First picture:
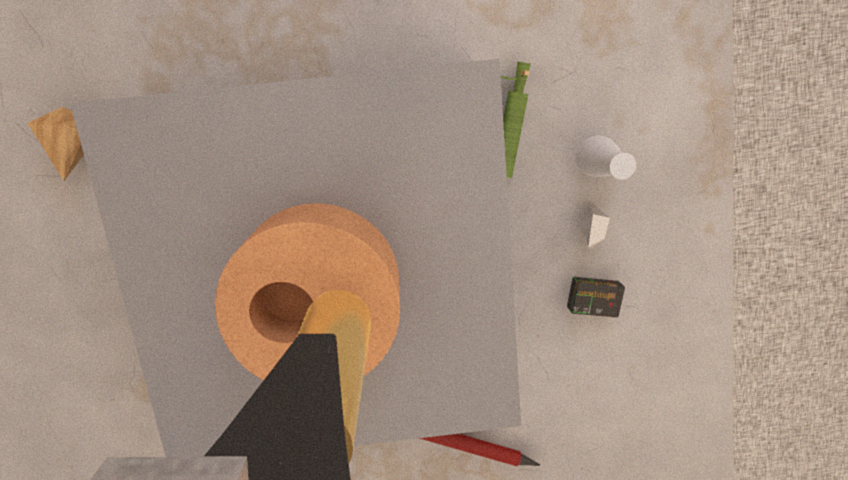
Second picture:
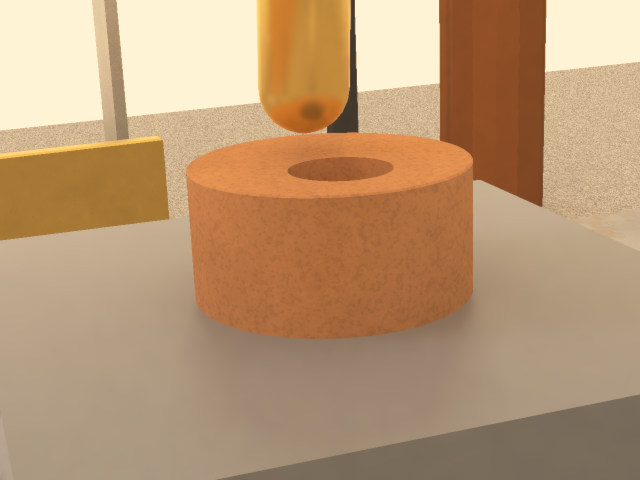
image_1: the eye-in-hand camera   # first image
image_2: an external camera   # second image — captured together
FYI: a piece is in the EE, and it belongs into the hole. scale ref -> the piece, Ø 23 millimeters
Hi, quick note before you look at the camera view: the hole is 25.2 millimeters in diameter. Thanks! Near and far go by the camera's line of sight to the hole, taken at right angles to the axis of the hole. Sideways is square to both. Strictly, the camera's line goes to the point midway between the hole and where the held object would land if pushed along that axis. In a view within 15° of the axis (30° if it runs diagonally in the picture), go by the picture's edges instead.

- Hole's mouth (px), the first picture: (282, 312)
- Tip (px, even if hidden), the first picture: (341, 308)
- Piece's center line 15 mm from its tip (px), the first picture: (336, 327)
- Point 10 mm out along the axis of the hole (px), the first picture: (277, 323)
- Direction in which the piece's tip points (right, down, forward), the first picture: [-0.03, -0.31, 0.95]
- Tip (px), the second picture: (304, 131)
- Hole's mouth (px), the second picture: (340, 168)
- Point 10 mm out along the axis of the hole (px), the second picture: (339, 126)
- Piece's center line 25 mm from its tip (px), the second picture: (303, 31)
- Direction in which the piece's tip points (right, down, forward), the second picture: [0.00, 0.95, 0.31]
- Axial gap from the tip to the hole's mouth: 5.1 mm
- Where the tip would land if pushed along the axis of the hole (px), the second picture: (304, 151)
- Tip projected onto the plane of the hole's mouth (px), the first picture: (343, 303)

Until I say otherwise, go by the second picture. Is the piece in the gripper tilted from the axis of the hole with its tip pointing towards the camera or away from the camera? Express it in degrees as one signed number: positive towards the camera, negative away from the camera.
-1.0

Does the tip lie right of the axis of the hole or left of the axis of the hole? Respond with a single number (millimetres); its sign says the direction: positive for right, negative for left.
-8.6

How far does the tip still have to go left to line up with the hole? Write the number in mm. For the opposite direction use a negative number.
-8.6

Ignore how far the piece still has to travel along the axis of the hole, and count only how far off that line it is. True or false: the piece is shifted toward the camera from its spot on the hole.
False

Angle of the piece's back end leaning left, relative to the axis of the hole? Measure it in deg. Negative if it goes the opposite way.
-2.2

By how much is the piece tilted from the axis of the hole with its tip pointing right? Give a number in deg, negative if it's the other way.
-2.2
